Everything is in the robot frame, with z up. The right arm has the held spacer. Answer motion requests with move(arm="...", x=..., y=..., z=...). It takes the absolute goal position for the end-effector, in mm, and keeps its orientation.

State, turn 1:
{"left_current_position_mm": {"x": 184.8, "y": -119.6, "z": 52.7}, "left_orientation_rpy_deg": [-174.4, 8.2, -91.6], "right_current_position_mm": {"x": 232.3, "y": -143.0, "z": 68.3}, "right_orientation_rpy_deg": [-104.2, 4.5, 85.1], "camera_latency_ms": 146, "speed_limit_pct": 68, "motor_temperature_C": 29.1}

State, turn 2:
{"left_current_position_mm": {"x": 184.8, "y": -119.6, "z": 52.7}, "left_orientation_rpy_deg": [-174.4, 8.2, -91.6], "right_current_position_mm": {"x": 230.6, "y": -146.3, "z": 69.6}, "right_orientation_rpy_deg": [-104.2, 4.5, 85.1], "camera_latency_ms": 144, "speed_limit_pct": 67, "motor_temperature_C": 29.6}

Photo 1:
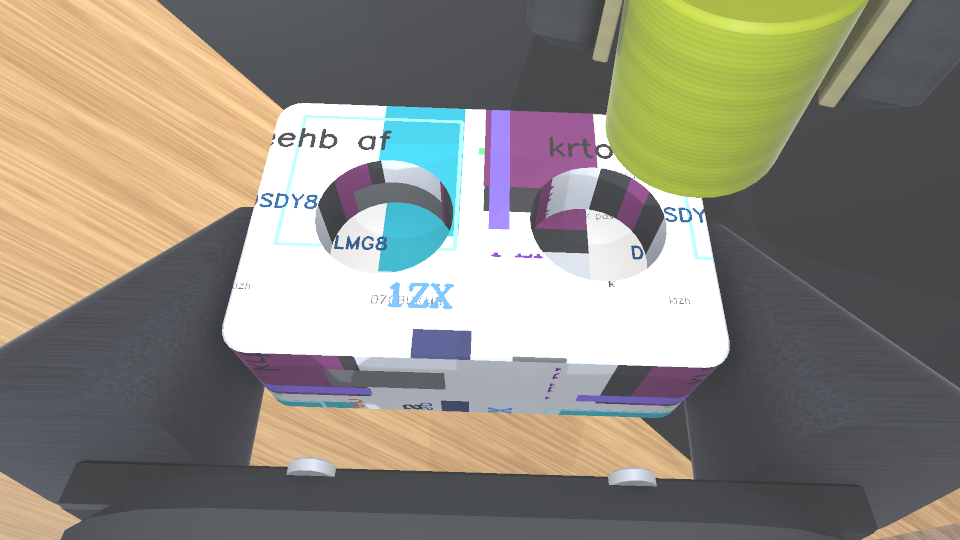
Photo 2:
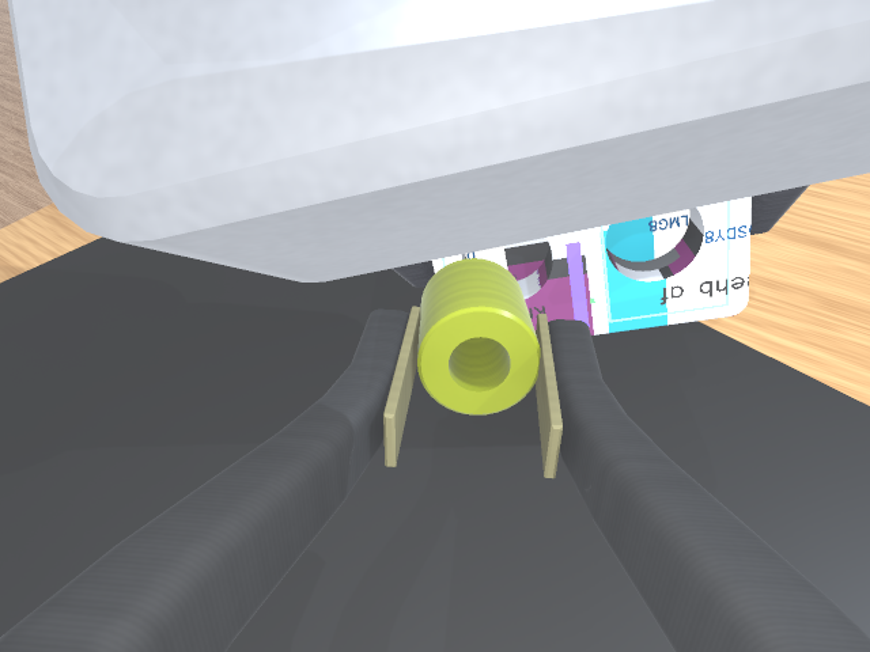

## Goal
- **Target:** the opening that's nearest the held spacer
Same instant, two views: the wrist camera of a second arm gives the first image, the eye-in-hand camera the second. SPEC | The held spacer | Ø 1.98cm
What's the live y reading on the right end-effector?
-146.3

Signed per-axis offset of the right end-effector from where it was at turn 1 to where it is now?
{"x": -1.7, "y": -3.3, "z": 1.3}
